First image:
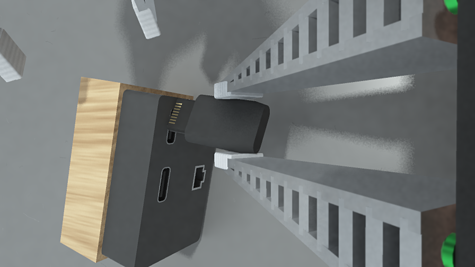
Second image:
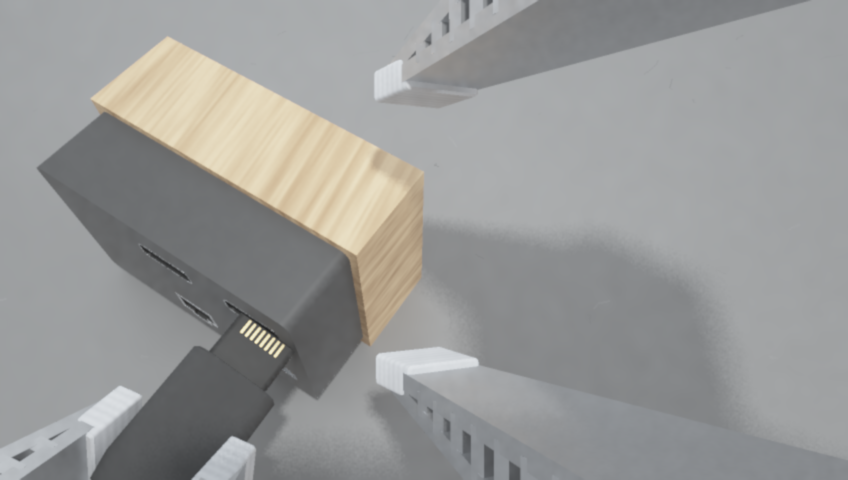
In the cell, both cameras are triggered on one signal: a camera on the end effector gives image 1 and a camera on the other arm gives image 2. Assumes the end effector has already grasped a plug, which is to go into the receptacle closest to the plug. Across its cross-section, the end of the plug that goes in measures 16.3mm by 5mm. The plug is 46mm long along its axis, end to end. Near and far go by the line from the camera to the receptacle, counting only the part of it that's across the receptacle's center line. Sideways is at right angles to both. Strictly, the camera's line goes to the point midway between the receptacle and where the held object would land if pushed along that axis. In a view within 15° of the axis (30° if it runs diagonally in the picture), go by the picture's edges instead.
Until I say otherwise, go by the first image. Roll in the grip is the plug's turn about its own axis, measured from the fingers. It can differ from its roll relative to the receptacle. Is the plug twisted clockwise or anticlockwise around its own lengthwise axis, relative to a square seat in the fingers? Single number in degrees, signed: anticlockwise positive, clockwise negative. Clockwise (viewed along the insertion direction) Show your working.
Across its tip, its midline runs from (169, 130) to (180, 99)
Square in the fingers, that would run from (173, 131) to (176, 97)
So it's rolled about 21° clockwise
=> -21
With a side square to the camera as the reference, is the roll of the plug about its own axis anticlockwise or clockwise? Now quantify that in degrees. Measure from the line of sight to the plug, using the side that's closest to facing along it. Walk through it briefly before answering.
Across its tip, its midline runs from (169, 130) to (180, 99)
Square to the camera, that would run from (172, 131) to (177, 97)
So it's rolled about 16° clockwise
=> Clockwise, 16 degrees
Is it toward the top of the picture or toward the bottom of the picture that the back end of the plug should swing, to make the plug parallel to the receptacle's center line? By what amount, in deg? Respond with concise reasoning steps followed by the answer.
Tip at (174, 114)
30 mm back along its center line: (228, 123)
If it were straight, that would be at (228, 125)
The difference has a component of 1.7 px toward the top of the picture
At about 2.3 px/mm, that's 1.7 / 2.3 = 0.7 mm
Its back end leans asin(0.7 / 30) = 1° that way, so its tip points toward the bottom of the picture
=> Down, 1 degree
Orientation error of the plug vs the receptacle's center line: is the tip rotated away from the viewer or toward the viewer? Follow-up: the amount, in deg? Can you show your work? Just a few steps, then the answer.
Tip at (174, 114)
30 mm back along its center line: (228, 123)
If it were straight, that would be at (228, 125)
The difference has a component of 0.2 px toward the viewer
At about 1.14 px/mm, that's 0.2 / 1.14 = 0.2 mm
Its back end leans asin(0.2 / 30) = 0° that way
=> 0 degrees
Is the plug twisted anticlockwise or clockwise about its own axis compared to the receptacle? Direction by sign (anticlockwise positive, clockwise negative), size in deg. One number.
-19
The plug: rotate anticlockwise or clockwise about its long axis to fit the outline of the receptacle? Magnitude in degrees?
Anticlockwise, 19 degrees
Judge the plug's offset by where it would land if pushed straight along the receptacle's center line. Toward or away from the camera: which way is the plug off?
Toward the camera
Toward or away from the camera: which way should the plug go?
Away from the camera
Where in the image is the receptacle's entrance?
(172, 126)
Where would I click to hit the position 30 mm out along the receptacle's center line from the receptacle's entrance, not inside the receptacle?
(225, 138)
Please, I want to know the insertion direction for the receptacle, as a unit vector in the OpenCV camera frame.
[-0.87, -0.18, 0.47]
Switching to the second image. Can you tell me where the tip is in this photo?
(267, 333)
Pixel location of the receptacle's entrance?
(251, 320)
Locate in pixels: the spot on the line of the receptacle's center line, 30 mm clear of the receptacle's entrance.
(164, 422)
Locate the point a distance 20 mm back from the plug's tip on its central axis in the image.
(212, 402)
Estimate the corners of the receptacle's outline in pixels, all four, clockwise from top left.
(223, 298), (276, 333), (280, 341), (228, 308)
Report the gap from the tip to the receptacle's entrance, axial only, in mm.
0.7 mm
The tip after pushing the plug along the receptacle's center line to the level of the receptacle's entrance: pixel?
(269, 331)
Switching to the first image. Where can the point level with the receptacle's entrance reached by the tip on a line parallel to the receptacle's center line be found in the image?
(173, 114)
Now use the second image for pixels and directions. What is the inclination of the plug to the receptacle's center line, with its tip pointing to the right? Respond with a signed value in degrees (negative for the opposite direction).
-1
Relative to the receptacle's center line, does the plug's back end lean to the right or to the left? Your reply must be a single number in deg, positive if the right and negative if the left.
1
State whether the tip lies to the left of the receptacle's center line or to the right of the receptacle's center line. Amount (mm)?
Right, 5.0 mm
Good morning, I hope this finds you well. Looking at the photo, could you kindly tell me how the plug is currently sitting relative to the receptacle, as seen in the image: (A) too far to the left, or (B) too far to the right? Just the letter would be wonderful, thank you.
B
